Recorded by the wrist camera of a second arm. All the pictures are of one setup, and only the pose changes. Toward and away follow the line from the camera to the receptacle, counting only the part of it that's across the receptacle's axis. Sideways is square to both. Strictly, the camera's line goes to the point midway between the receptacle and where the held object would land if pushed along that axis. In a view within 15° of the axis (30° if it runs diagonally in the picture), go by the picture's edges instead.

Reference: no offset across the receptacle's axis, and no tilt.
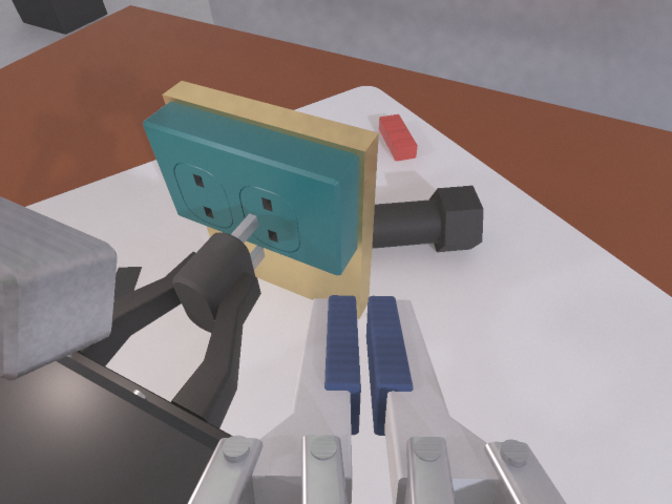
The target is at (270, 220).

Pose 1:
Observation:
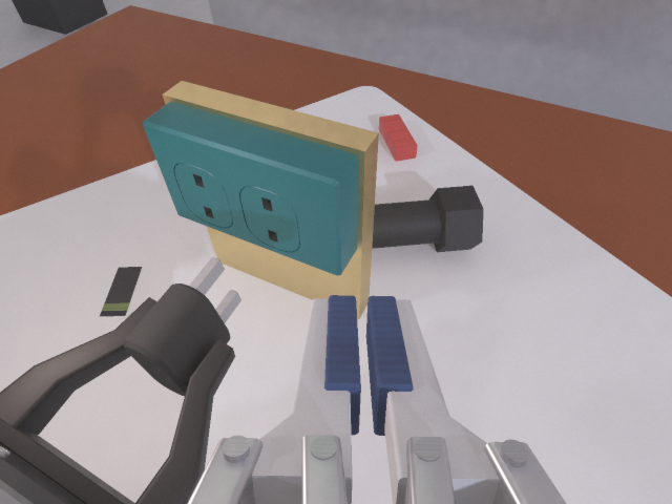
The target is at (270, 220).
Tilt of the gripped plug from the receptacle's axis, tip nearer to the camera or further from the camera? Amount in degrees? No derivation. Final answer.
Nearer, 2 degrees

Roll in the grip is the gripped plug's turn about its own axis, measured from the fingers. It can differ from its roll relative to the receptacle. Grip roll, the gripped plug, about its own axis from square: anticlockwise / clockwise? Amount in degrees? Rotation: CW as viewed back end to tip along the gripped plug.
Anticlockwise, 21 degrees

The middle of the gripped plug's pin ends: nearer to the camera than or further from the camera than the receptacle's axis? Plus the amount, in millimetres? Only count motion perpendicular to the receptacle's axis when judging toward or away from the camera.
Nearer, 6 mm
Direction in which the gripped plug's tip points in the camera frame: [0.44, -0.71, 0.55]

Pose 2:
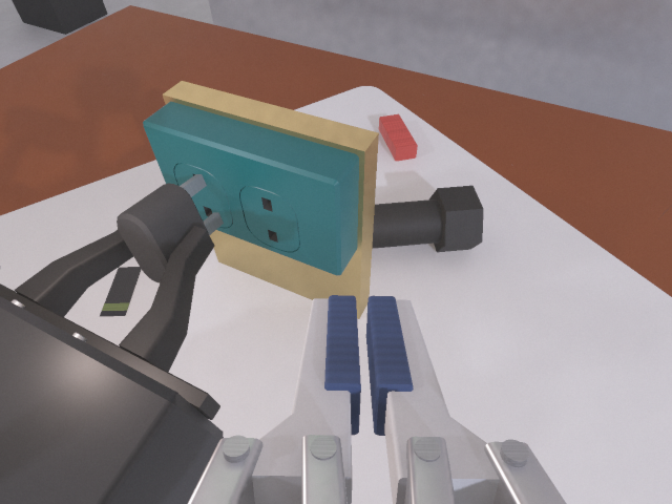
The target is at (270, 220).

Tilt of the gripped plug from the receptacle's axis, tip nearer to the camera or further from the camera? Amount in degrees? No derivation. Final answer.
Further, 8 degrees

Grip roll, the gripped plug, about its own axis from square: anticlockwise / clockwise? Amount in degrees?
Anticlockwise, 17 degrees
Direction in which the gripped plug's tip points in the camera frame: [0.43, -0.58, 0.69]

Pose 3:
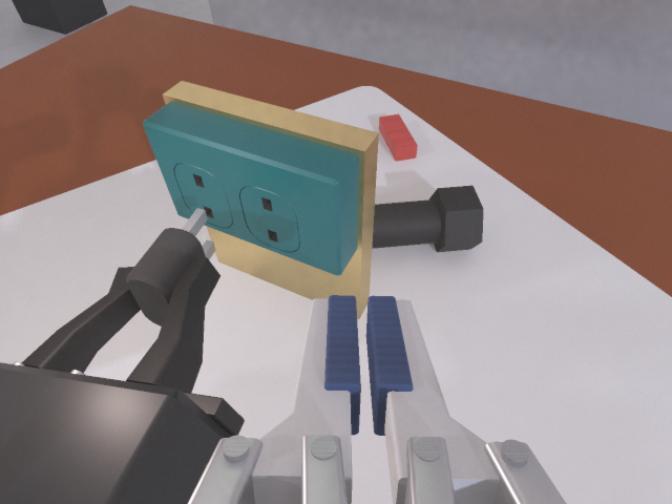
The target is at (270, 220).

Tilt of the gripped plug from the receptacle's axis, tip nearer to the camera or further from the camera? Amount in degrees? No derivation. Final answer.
Further, 6 degrees

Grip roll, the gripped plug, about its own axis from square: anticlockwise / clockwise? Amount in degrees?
Clockwise, 23 degrees

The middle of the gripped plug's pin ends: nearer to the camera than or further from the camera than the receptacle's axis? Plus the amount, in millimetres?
Further, 15 mm
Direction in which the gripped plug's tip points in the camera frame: [0.30, -0.72, 0.63]

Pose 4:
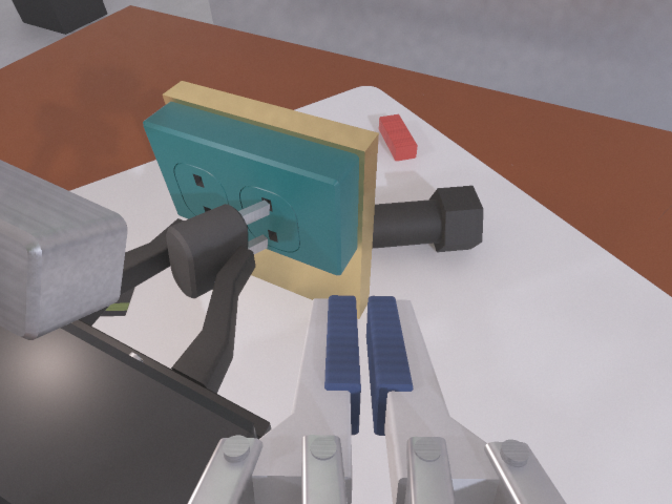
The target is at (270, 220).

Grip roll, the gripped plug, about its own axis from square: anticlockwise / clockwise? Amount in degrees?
Clockwise, 2 degrees

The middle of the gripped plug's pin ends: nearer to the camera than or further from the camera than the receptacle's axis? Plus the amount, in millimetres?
0 mm
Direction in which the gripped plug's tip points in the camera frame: [0.71, -0.41, 0.57]

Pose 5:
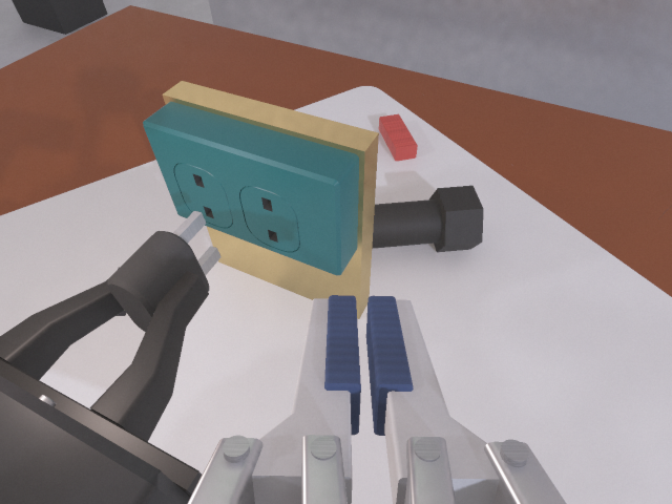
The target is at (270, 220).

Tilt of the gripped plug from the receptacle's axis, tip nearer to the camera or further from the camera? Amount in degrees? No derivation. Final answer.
0 degrees

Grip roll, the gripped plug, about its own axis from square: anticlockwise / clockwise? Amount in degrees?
0 degrees
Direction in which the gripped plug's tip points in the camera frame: [0.43, -0.68, 0.59]

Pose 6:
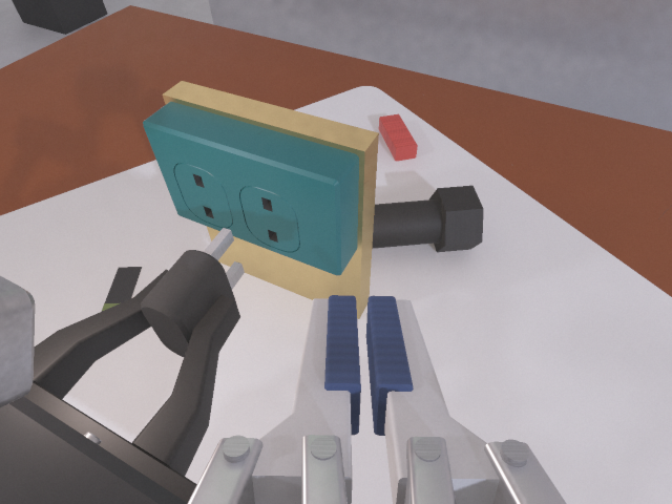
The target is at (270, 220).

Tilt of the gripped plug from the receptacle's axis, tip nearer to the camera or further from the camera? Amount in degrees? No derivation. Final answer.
Further, 2 degrees

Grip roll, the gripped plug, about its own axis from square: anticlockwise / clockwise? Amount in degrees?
Anticlockwise, 2 degrees

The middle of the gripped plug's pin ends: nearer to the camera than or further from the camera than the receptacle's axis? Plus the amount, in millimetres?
Nearer, 5 mm
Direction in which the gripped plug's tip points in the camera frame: [0.40, -0.69, 0.60]
